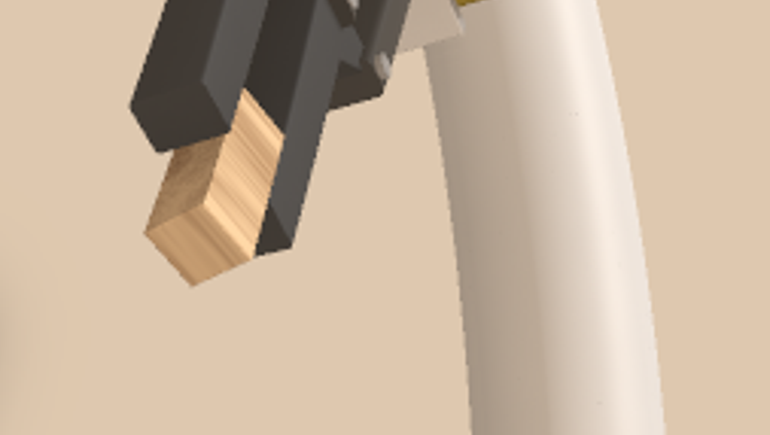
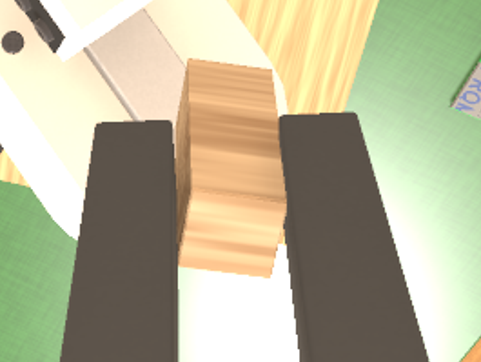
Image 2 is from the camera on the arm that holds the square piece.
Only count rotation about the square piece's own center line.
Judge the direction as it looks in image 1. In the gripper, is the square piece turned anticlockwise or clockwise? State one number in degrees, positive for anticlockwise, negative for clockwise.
+12
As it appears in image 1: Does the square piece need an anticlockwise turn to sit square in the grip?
No
